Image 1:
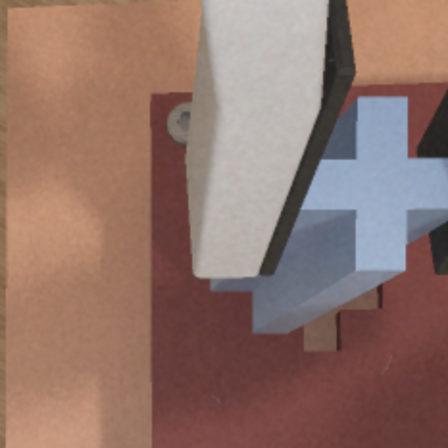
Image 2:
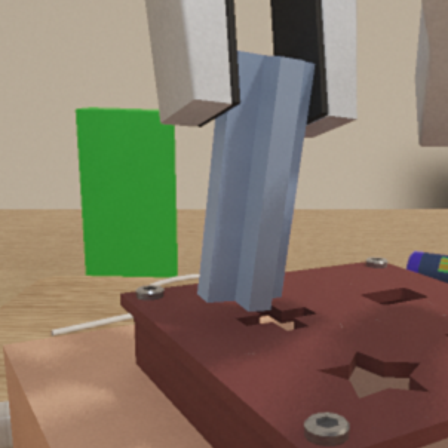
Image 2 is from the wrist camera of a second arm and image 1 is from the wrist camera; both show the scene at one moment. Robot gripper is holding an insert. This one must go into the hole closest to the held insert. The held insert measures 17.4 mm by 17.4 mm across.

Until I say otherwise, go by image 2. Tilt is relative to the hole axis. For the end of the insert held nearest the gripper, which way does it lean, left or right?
right

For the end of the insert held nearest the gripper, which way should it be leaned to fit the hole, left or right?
left

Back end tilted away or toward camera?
toward

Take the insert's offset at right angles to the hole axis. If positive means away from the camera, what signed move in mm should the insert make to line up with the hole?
+3 mm

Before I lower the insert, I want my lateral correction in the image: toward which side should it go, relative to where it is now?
The right.
